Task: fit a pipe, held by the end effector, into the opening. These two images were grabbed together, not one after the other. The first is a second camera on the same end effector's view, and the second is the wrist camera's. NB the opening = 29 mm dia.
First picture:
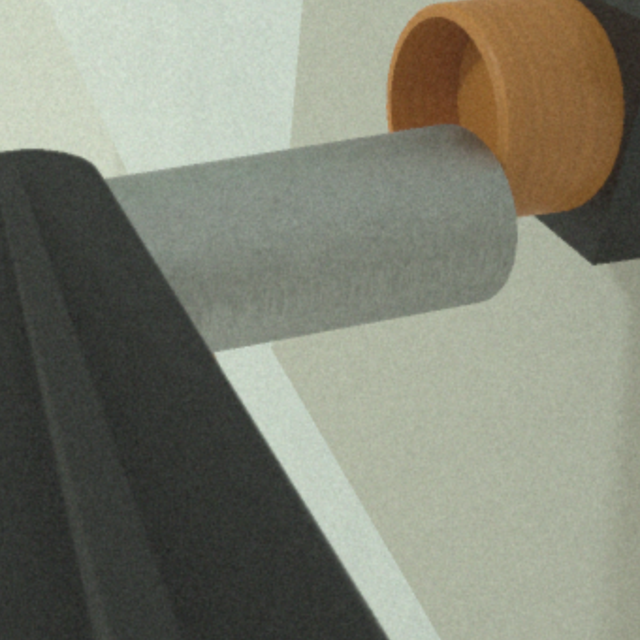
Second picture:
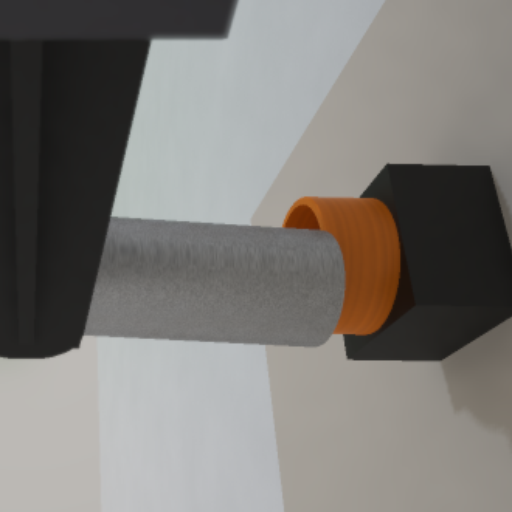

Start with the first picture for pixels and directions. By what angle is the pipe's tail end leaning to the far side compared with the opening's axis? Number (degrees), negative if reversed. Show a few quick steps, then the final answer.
Leading end at (456, 213)
30 mm back along its center line: (259, 248)
If it were straight, that would be at (253, 242)
The difference has a component of 4.4 px to the near side
At about 2.36 px/mm, that's 4.4 / 2.36 = 1.9 mm
Its tail end leans asin(1.9 / 30) = 4° that way, so its leading end points to the far side
Answer: -4

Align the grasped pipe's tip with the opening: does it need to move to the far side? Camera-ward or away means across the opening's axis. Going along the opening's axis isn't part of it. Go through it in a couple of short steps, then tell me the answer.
The first picture: leading end at (456, 213), opening at (438, 116)
The second picture: leading end at (316, 288), opening at (298, 265)
Let g be the gap along the axis, d the offset away from the first picture's camera, and s the offset downward in the first picture
s ≈ 14.4 mm
In the first picture it looks -0.8 mm out along the axis: 0.88 g + 0.48 d - 0.03 s = -0.8
In the second picture it looks 5.2 mm across the axis (down is positive): 0.85 d + 0.53 s = 5.2
Solving: g = 1.1 mm, d = -2.9 mm
Answer: yes

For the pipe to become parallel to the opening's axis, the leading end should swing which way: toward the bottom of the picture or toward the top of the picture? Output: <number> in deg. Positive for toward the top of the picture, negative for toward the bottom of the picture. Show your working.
Leading end at (456, 213)
30 mm back along its center line: (259, 248)
If it were straight, that would be at (253, 242)
The difference has a component of 5.4 px toward the bottom of the picture
At about 7.09 px/mm, that's 5.4 / 7.09 = 0.8 mm
Its tail end leans asin(0.8 / 30) = 2° that way, so its leading end points toward the top of the picture
Answer: -2

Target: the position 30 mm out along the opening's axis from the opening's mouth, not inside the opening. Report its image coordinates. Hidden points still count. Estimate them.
(240, 143)

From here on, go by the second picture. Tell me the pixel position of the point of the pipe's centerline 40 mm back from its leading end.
(139, 278)

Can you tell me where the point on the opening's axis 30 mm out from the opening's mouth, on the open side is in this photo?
(174, 262)

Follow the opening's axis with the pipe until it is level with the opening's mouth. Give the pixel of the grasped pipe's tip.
(320, 289)

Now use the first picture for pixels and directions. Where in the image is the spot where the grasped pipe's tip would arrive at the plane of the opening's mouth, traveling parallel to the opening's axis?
(462, 212)
